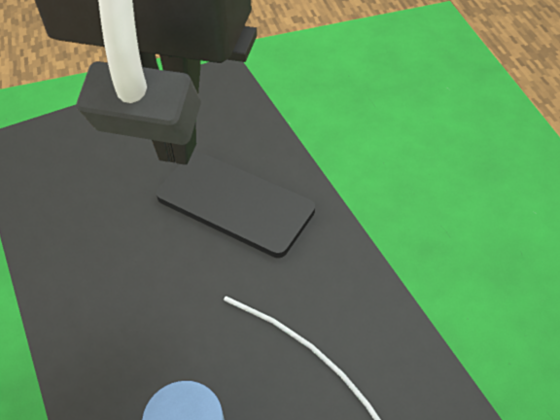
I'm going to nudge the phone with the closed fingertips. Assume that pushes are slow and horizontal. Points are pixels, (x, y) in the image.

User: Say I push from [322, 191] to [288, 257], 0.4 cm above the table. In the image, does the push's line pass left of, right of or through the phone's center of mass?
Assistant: Right of it

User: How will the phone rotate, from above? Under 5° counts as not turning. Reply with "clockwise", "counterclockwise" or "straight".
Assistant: clockwise
